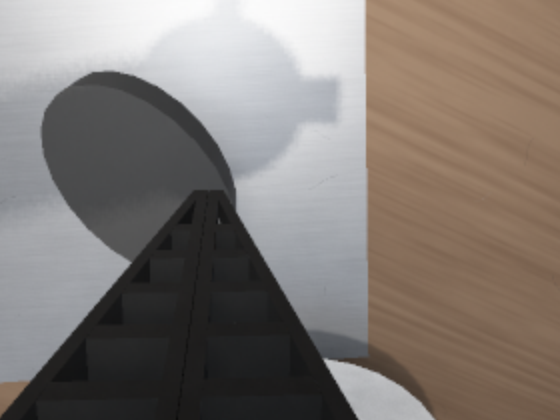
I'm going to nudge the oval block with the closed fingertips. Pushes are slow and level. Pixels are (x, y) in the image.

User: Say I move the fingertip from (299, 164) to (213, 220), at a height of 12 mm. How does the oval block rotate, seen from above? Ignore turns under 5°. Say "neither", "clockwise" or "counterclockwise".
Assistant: clockwise
